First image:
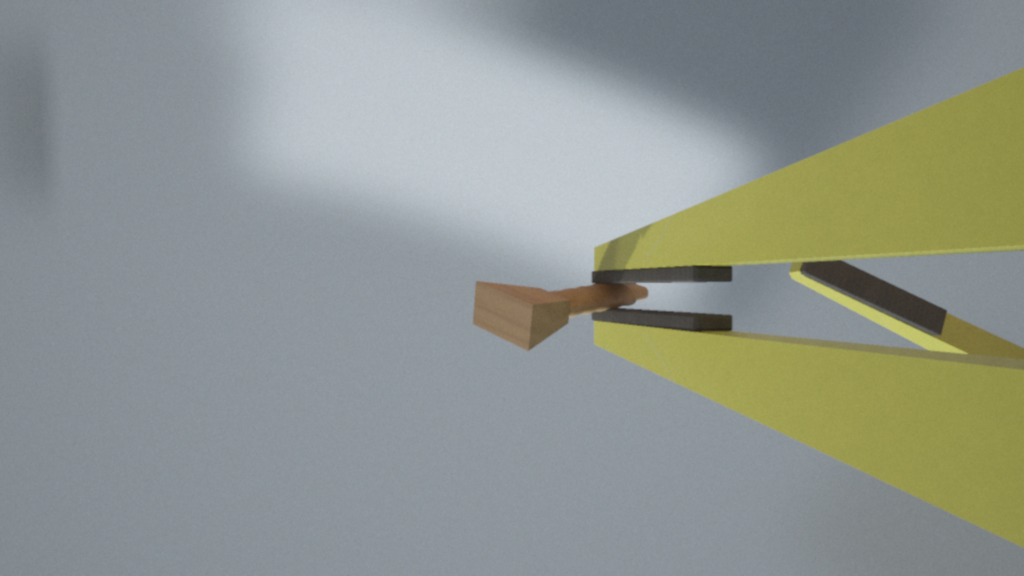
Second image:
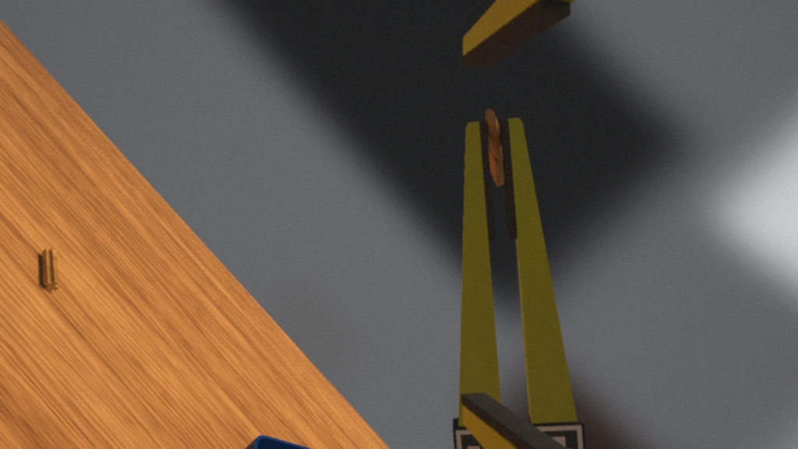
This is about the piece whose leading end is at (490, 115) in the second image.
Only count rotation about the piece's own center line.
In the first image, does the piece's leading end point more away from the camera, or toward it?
Away
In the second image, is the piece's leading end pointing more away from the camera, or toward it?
Toward
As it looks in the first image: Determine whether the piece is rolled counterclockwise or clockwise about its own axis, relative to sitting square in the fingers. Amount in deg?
Clockwise, 15 degrees
